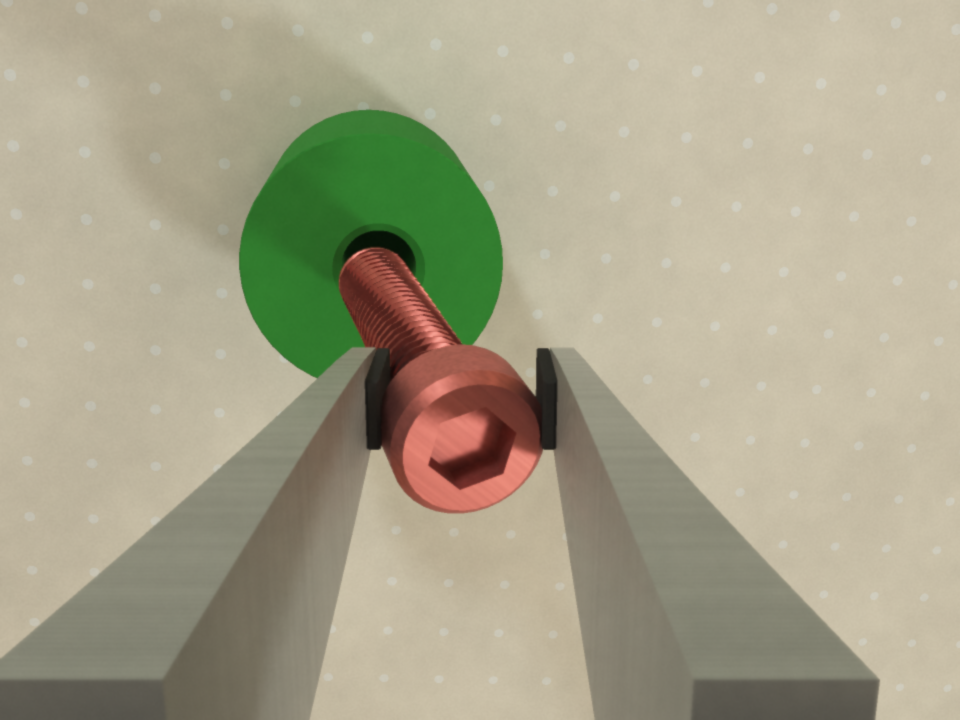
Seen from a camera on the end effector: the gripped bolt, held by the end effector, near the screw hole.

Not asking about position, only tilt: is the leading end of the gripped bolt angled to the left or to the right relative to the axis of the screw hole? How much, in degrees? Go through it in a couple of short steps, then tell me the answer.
Leading end at (373, 280)
50 mm back along its center line: (429, 375)
If it were straight, that would be at (375, 352)
The difference has a component of 53.6 px to the right
At about 5.81 px/mm, that's 53.6 / 5.81 = 9.2 mm
Its rear end leans asin(9.2 / 50) = 11° that way, so its leading end points to the left
Final answer: 11° left
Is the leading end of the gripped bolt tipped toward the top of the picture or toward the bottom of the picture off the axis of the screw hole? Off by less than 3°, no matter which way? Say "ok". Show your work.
Leading end at (373, 280)
50 mm back along its center line: (429, 375)
If it were straight, that would be at (375, 352)
The difference has a component of 27.4 px toward the bottom of the picture
At about 5.48 px/mm, that's 27.4 / 5.48 = 5.0 mm
Its rear end leans asin(5.0 / 50) = 6° that way, so its leading end points toward the top of the picture
Final answer: Up
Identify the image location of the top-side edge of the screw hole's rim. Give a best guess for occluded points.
(377, 232)
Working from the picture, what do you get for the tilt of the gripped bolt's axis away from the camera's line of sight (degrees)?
23
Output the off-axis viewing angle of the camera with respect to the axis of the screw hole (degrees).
14
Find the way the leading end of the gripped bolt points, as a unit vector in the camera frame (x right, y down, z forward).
[-0.29, -0.40, 0.87]
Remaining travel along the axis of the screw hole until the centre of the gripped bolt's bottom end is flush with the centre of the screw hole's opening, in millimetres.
Can't tell exactly when looking along the axis: roughly 6 to 31 mm. A look from the side would help.
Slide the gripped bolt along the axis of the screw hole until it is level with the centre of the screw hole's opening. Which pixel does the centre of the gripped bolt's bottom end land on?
(372, 268)
